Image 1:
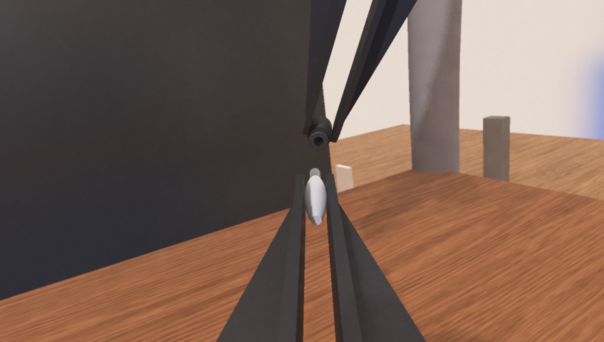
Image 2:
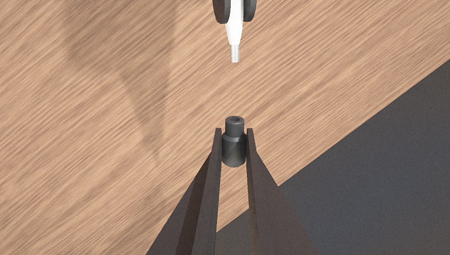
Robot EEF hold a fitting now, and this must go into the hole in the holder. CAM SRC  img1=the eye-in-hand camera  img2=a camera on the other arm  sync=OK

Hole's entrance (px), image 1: (318, 141)
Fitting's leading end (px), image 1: (315, 172)
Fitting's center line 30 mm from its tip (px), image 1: (315, 207)
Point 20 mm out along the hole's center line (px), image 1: (317, 157)
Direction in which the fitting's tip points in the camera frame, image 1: [0.02, -0.39, 0.92]
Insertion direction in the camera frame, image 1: [0.07, -0.40, 0.91]
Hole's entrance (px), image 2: (234, 119)
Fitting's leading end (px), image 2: (234, 61)
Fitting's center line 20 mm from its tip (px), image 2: (233, 13)
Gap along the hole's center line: 26 mm
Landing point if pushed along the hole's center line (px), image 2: (233, 115)
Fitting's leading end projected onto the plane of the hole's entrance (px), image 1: (317, 150)

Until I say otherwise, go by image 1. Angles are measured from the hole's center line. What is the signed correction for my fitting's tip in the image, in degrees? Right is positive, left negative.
3.0°

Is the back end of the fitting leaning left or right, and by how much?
Right, 3.0°

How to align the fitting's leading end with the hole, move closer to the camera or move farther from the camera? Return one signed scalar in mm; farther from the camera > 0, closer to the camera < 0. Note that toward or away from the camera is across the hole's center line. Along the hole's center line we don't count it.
-4

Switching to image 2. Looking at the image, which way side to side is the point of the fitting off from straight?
Right
